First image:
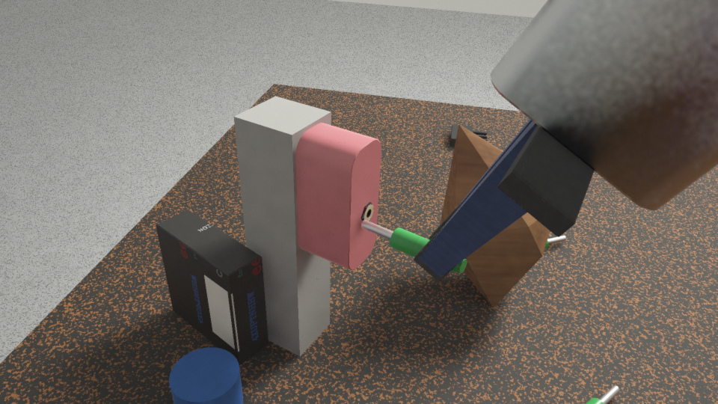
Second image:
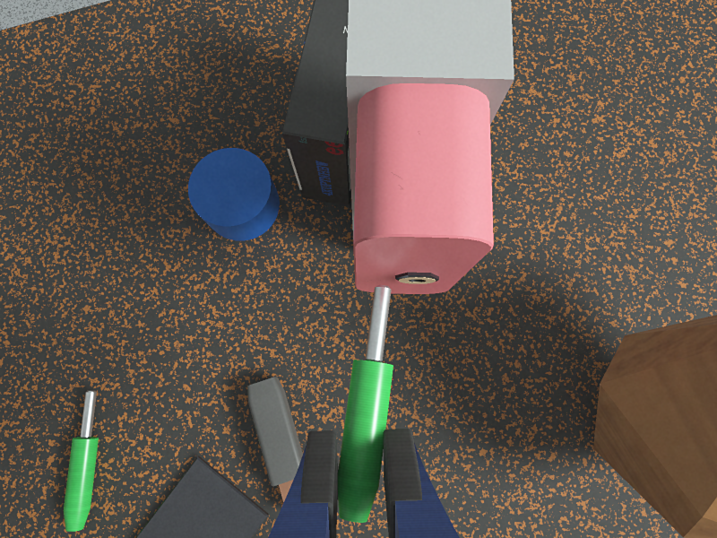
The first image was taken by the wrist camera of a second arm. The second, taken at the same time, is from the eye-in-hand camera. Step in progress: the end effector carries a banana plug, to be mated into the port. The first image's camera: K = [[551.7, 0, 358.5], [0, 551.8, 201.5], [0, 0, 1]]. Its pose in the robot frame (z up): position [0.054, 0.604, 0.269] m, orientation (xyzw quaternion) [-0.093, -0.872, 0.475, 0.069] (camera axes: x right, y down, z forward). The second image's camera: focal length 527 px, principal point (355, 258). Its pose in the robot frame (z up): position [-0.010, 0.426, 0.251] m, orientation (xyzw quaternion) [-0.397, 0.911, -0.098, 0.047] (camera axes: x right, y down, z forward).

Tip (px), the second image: (383, 286)
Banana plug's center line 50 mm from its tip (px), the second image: (353, 514)
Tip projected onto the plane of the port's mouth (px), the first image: (359, 222)
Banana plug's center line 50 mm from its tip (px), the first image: (461, 265)
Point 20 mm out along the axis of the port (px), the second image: (416, 367)

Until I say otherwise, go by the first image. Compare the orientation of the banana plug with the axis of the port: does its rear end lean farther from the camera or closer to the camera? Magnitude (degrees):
Closer, 6°

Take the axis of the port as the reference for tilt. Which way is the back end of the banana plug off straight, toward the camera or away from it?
Toward the camera, by 6°.
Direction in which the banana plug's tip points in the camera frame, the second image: [0.14, -0.96, 0.25]

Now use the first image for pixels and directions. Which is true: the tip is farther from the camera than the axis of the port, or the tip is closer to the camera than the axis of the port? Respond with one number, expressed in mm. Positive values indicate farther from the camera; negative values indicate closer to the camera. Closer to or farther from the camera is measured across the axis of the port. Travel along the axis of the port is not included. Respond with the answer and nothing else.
-6.0
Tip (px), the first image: (362, 223)
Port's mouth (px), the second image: (417, 280)
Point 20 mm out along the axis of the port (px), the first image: (407, 227)
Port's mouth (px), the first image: (368, 213)
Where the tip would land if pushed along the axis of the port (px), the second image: (383, 280)

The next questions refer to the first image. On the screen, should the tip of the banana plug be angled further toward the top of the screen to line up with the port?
No

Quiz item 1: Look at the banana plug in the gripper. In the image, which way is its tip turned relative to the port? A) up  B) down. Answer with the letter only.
A

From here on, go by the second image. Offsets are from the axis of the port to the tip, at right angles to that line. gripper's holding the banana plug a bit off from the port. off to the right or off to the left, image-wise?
to the left
